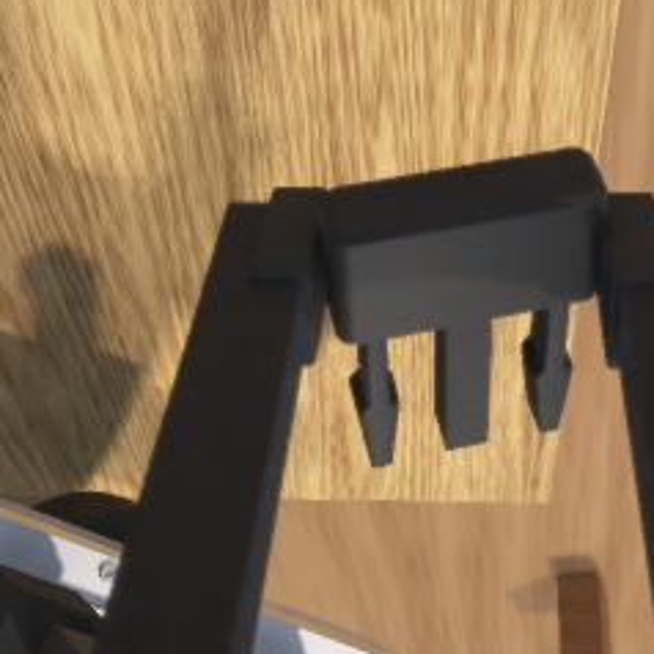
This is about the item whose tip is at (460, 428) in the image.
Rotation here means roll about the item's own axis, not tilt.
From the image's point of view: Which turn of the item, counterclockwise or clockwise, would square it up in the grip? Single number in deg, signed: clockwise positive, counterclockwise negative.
+15
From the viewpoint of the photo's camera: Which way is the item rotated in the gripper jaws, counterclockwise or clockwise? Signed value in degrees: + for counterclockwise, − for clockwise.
+15
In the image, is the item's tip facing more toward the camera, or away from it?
Away
